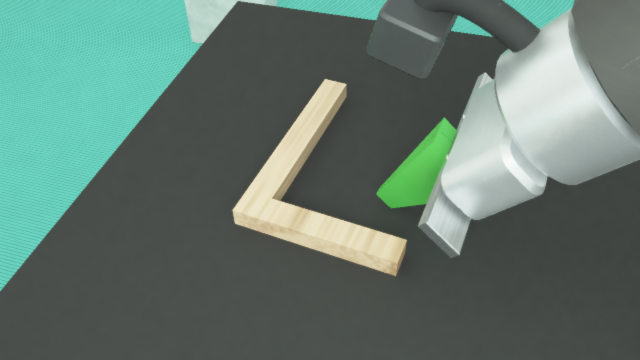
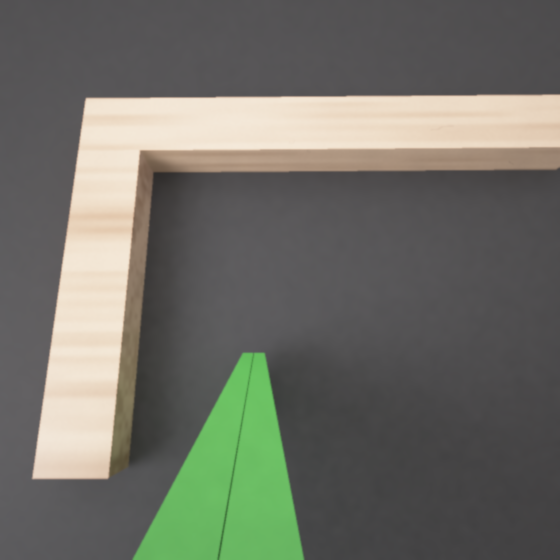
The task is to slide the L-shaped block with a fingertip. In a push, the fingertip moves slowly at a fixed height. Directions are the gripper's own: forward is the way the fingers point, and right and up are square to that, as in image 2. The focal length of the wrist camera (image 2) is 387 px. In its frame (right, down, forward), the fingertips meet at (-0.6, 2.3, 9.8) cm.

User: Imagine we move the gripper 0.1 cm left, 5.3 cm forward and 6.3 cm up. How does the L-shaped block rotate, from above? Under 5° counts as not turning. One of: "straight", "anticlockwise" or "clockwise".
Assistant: straight

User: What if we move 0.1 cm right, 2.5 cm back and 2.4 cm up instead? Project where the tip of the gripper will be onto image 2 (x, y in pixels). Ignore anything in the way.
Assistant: (249, 351)

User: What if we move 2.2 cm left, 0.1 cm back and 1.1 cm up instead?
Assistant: (158, 339)
